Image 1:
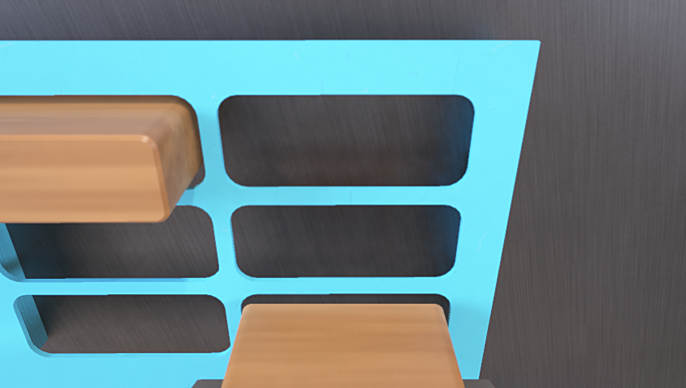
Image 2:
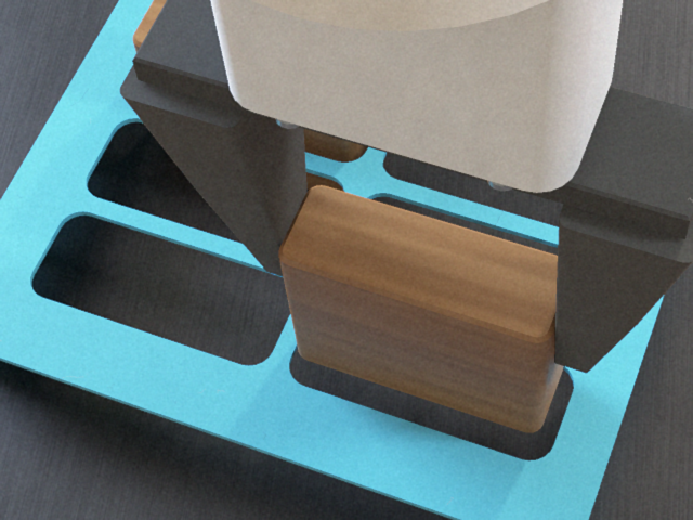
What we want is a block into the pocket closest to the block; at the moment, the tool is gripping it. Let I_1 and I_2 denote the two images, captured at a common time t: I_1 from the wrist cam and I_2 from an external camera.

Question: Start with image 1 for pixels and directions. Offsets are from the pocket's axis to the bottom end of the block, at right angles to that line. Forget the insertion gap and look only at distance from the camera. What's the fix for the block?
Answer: Move it away from the camera.
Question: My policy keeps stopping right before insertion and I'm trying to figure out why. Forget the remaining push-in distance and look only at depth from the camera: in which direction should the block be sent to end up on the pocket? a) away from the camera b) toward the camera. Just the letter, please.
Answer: a
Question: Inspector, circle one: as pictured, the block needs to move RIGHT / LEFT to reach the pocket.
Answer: Right
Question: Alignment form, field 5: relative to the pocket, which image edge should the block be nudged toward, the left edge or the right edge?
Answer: Right edge
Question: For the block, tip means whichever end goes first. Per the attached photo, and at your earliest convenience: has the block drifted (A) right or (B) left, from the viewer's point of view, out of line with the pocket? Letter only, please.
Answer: B
